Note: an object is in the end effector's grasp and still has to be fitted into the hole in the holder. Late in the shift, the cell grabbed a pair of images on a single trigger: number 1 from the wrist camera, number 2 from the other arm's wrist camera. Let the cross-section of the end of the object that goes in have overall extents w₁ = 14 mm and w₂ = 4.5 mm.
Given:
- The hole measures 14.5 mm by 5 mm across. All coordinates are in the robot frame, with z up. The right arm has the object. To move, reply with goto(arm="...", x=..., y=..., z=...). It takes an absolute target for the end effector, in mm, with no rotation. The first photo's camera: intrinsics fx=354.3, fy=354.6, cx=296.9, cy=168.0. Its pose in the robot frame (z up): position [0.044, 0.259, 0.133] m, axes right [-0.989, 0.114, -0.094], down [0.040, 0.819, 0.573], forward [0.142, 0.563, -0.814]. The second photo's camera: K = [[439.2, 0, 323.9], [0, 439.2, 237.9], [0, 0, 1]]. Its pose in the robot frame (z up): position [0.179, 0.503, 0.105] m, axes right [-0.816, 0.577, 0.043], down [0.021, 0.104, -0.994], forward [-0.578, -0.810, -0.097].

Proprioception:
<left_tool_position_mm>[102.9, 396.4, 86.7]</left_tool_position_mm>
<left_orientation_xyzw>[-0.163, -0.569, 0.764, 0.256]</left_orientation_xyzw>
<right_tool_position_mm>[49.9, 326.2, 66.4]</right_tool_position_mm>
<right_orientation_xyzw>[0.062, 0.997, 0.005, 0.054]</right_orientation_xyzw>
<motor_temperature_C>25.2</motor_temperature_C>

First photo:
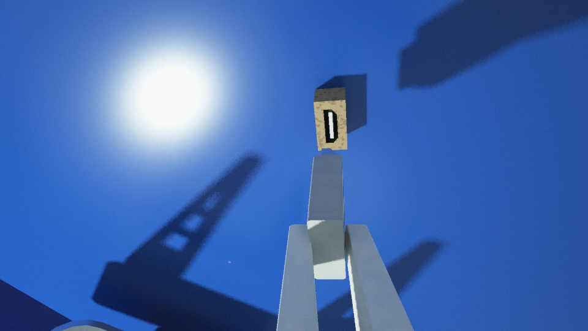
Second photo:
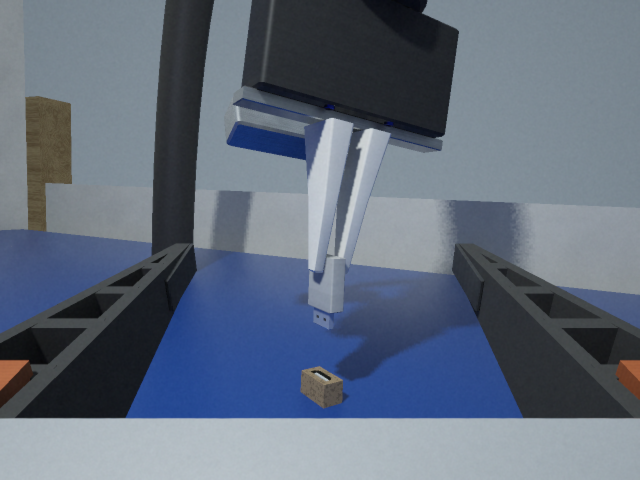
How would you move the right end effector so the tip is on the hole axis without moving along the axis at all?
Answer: goto(arm="right", x=50.0, y=326.1, z=66.4)
